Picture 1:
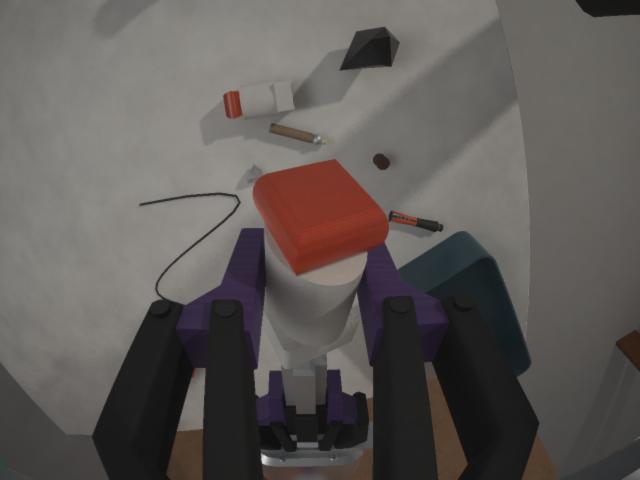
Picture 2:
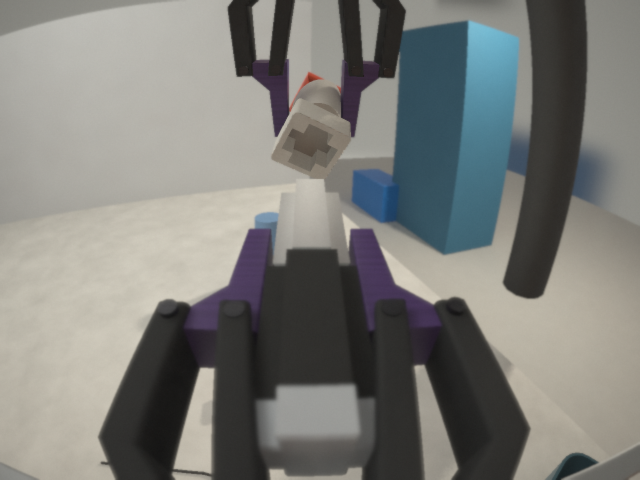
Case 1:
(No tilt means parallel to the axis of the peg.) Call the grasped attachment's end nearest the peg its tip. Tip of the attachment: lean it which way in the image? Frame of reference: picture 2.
Right
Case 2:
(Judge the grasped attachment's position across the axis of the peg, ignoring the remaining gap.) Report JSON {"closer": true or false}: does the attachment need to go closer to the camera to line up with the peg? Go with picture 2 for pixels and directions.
{"closer": false}
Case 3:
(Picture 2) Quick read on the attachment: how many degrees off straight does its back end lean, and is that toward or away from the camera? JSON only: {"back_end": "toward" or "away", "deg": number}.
{"back_end": "toward", "deg": 10}
